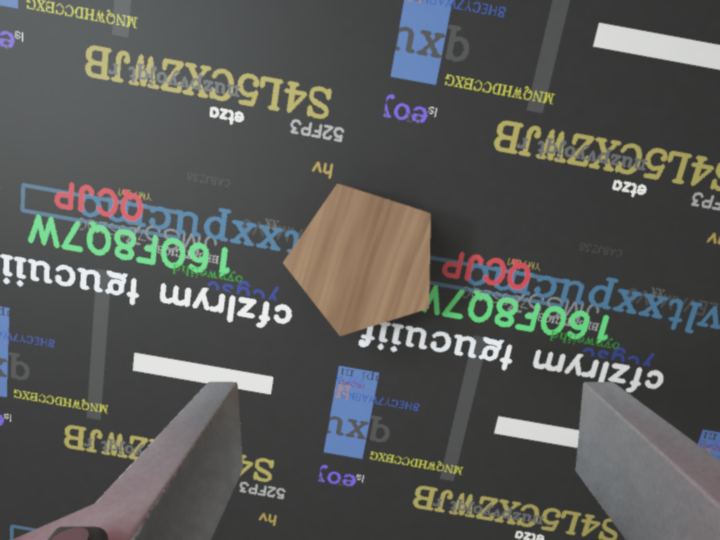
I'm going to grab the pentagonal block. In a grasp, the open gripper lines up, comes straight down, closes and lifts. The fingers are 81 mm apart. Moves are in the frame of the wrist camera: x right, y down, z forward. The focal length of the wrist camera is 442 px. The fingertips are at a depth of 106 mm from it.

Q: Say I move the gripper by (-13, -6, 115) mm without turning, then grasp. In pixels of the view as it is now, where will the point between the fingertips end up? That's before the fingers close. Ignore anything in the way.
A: (356, 333)

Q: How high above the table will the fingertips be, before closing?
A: 8 mm

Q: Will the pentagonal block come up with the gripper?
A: No

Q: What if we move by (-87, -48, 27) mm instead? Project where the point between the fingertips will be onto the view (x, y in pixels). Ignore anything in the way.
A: (110, 236)

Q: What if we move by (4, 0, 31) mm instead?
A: (411, 391)
